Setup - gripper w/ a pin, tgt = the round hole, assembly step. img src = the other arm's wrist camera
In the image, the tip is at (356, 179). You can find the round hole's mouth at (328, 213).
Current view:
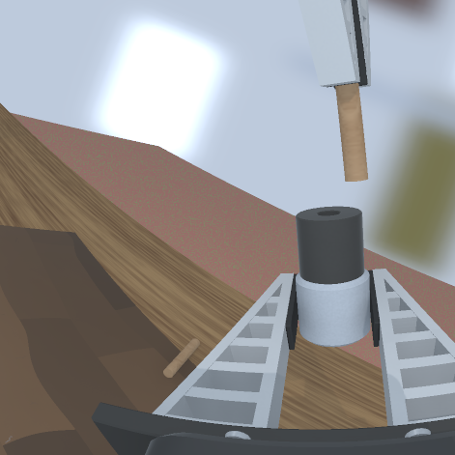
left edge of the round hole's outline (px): (317, 213)
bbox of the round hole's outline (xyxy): [317, 210, 340, 215]
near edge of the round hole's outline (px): (328, 215)
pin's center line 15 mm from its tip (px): (351, 128)
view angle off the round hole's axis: 78 degrees
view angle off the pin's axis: 82 degrees
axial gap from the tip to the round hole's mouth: 10.5 mm
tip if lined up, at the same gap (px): (326, 179)
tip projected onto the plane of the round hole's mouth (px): (358, 214)
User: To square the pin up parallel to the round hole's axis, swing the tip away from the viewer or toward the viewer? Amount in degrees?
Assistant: 0 degrees
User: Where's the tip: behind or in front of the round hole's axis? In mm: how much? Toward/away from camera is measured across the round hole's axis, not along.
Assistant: 4.8 mm in front
